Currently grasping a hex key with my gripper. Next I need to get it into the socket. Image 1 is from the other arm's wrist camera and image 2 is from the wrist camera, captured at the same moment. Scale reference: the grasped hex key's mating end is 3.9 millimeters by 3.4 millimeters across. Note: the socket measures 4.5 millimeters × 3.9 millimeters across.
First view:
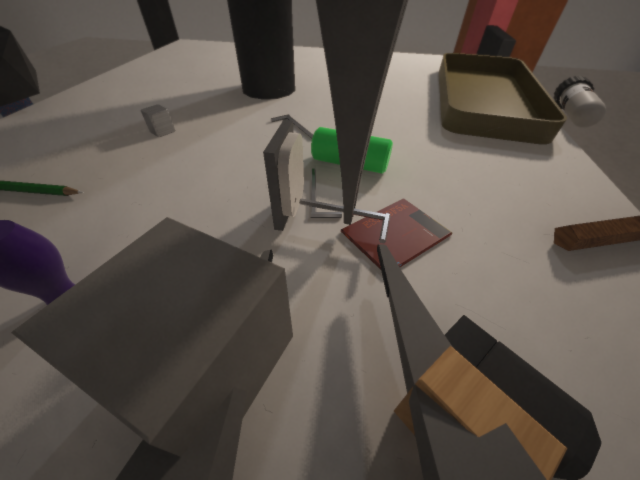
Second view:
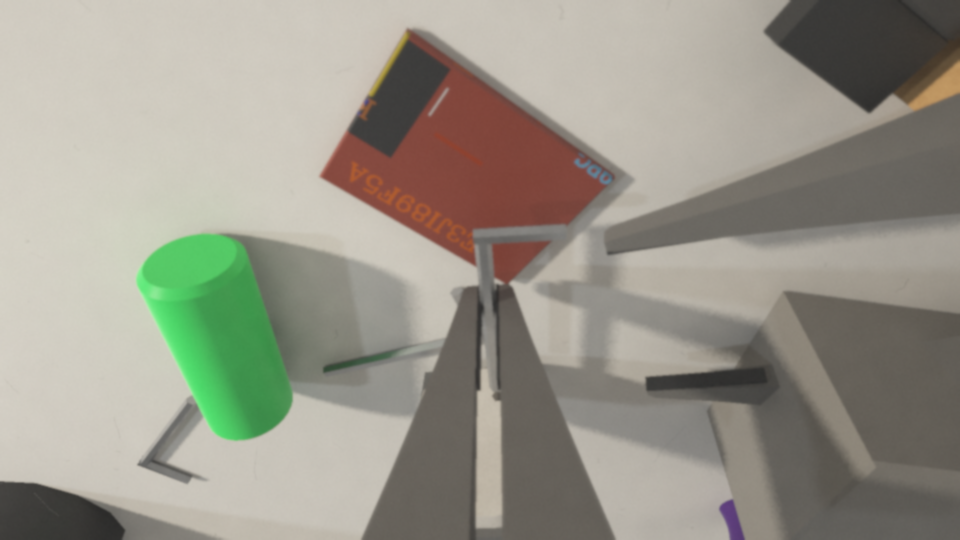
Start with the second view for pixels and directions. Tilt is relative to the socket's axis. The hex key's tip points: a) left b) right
a
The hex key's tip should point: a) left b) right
b
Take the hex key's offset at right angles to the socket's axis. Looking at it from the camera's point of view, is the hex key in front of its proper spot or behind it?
behind
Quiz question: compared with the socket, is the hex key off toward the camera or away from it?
Away from it
